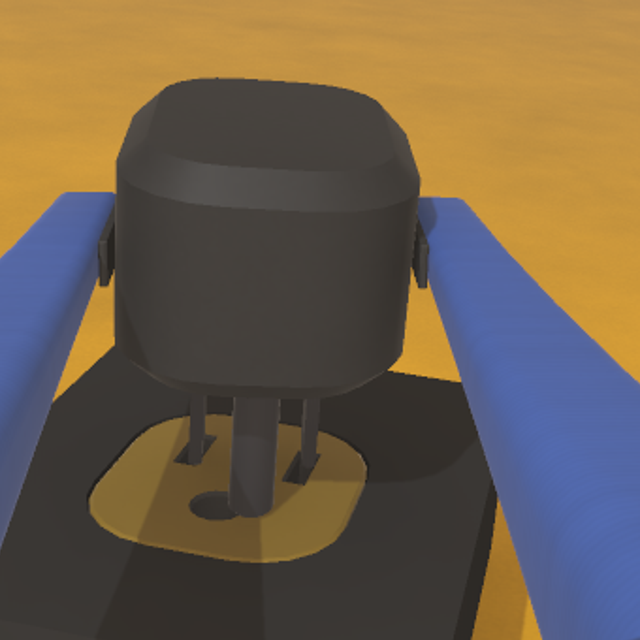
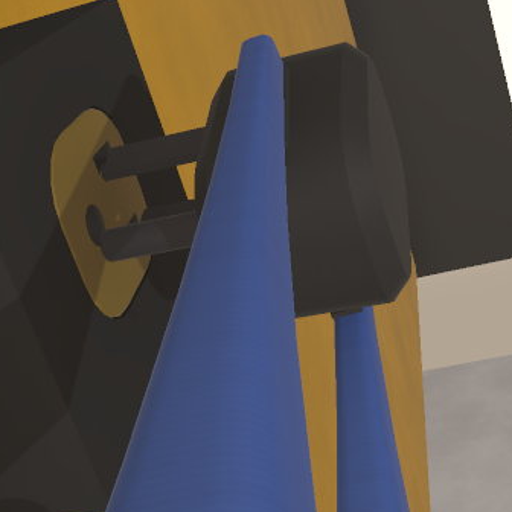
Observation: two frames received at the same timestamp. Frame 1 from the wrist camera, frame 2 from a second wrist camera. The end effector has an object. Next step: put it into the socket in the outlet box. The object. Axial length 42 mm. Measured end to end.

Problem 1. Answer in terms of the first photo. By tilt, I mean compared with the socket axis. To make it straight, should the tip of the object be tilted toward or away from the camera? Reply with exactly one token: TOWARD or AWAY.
TOWARD

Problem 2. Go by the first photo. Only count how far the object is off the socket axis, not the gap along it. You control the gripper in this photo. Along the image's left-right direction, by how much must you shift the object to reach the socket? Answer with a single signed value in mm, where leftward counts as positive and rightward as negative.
+2 mm

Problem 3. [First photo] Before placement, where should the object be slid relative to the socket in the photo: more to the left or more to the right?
It should be slid more to the left.

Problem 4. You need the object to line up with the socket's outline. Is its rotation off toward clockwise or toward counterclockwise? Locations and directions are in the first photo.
It's off toward counterclockwise.
